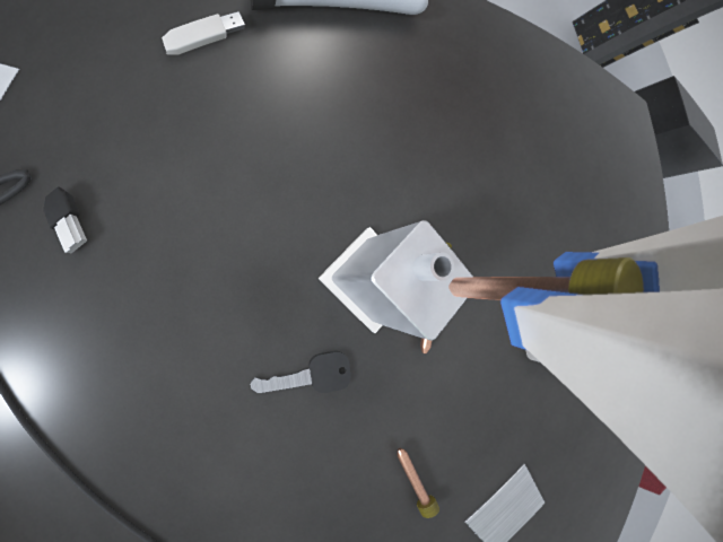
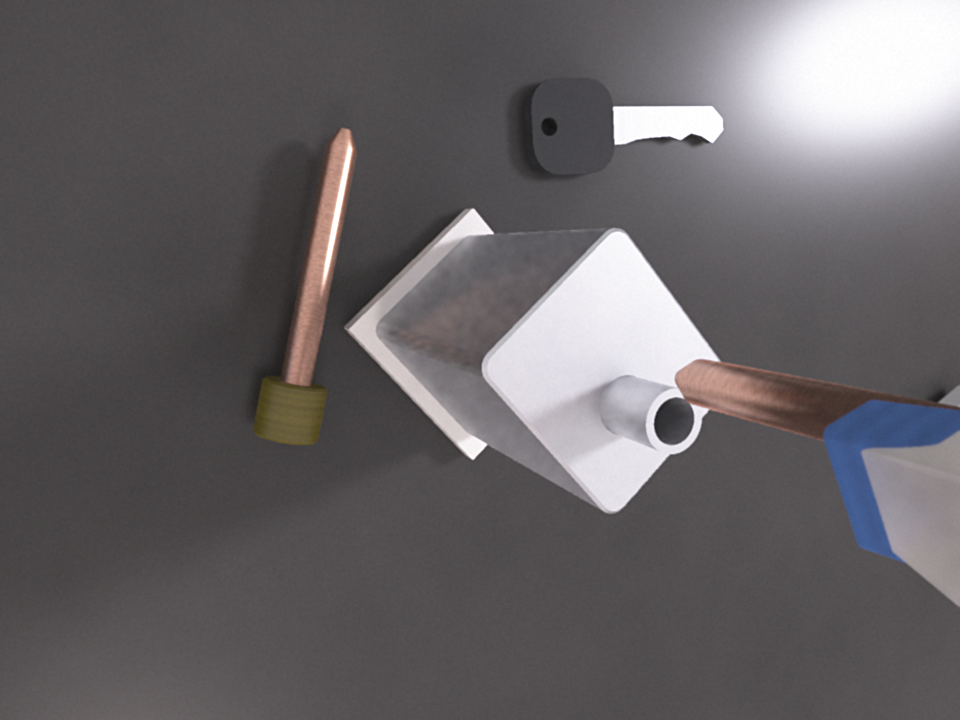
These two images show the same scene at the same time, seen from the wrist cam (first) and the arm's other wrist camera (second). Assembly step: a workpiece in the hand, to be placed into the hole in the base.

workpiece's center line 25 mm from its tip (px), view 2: (831, 412)
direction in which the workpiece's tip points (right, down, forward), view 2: [-0.39, -0.12, 0.91]
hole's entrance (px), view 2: (674, 421)

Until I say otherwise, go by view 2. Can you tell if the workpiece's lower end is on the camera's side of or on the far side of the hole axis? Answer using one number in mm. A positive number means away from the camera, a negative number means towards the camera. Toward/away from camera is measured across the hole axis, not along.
-3.0

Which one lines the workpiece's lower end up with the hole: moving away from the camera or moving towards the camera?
away
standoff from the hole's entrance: 2.9 mm
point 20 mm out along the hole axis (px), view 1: (481, 264)
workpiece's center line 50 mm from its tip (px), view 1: (583, 291)
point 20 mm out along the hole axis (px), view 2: (780, 456)
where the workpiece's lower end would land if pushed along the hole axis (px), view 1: (446, 286)
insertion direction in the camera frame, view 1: [-0.32, 0.02, 0.95]
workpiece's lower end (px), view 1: (451, 286)

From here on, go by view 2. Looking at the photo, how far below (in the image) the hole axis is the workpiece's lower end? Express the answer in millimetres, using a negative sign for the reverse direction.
-5.9

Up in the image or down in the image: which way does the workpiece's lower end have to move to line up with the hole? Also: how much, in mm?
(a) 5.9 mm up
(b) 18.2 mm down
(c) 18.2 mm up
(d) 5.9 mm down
d
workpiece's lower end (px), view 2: (681, 378)
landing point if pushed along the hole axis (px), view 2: (668, 374)
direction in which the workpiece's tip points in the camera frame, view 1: [-0.32, 0.02, 0.95]
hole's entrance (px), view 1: (442, 266)

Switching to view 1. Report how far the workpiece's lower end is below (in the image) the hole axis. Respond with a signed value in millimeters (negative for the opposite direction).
6.5
